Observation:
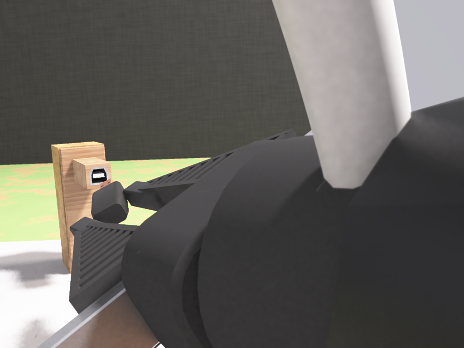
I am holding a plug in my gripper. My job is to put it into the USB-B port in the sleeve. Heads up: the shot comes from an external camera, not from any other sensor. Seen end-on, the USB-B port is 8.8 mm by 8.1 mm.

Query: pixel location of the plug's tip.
[109, 186]
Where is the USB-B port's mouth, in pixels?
[99, 175]
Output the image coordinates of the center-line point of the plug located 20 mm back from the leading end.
[109, 200]
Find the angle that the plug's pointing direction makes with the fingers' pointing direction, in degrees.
24
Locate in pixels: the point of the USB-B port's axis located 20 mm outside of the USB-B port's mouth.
[107, 179]
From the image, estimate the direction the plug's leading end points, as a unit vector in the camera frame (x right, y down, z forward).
[-0.25, -0.29, 0.92]
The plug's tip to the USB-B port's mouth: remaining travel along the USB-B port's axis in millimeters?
Can't tell exactly when looking along the axis: roughly 35 to 65 mm. A look from the side would settle it.
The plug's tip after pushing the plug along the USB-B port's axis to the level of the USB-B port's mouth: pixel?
[90, 176]
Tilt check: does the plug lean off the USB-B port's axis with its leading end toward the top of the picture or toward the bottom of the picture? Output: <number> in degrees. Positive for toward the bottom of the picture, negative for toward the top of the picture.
-10
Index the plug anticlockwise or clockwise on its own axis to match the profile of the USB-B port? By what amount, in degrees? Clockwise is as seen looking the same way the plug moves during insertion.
26° clockwise
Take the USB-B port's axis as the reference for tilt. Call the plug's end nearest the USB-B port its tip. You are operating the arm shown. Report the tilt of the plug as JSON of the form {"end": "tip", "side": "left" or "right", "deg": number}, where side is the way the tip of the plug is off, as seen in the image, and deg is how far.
{"end": "tip", "side": "right", "deg": 13}
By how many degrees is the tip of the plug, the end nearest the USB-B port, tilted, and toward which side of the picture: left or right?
13° to the right
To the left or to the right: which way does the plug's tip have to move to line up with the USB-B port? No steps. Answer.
right
